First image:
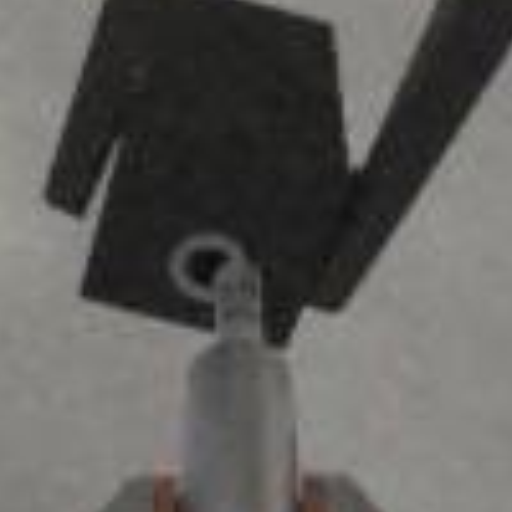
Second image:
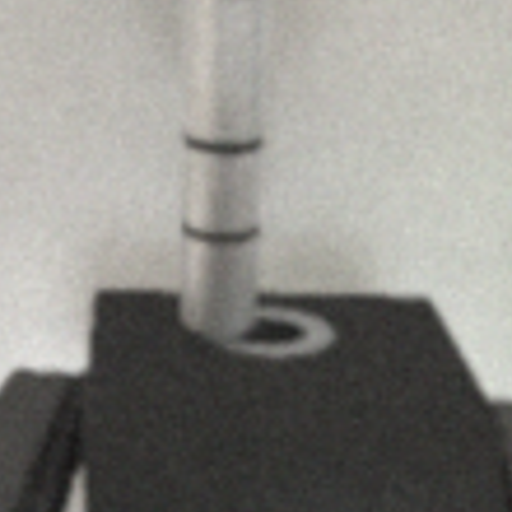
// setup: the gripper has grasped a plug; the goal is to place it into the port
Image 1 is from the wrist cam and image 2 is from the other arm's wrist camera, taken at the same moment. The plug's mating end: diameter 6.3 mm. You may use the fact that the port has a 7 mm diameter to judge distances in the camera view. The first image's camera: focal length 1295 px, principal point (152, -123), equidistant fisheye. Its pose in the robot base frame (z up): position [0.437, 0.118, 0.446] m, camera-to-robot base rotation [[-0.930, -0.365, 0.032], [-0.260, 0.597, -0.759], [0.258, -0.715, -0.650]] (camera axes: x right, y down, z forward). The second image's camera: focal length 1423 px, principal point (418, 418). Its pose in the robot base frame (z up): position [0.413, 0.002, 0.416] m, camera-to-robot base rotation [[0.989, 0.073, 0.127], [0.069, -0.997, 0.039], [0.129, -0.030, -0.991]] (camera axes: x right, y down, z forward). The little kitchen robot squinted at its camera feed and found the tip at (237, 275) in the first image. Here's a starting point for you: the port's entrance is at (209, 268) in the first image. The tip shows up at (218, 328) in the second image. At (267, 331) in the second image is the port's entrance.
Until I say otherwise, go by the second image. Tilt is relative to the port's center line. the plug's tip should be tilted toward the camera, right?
yes
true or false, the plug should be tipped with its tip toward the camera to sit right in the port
true
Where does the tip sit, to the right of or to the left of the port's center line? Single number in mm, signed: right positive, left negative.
-4.2
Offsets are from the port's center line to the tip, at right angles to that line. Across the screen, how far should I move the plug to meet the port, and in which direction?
4.2 mm to the right
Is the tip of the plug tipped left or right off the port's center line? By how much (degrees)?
0°
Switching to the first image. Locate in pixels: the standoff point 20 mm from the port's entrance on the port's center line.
(201, 346)
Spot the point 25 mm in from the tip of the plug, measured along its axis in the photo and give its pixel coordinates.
(238, 363)
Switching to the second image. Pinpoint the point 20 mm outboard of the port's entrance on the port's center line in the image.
(277, 99)
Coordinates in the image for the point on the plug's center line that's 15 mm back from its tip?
(222, 160)
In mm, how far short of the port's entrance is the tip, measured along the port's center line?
0.3 mm
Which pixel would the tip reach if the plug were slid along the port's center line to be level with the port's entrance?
(218, 331)
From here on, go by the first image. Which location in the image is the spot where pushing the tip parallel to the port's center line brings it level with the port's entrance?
(237, 274)
